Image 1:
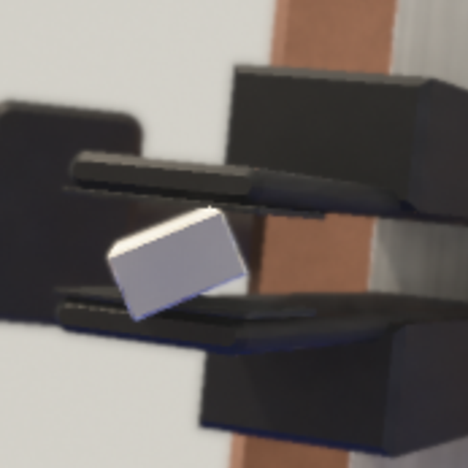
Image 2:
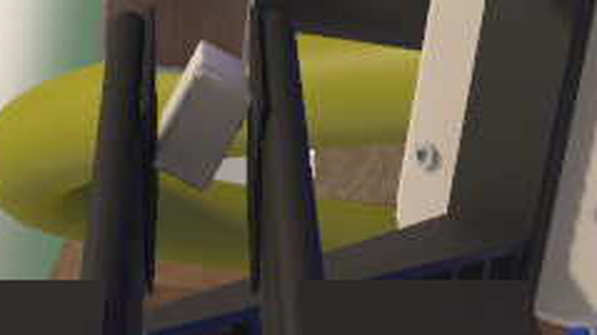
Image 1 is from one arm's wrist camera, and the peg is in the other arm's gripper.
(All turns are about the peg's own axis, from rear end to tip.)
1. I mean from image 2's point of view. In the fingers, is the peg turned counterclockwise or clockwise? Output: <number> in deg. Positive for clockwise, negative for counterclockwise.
28

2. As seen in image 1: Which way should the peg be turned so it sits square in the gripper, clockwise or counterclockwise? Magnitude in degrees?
28° clockwise
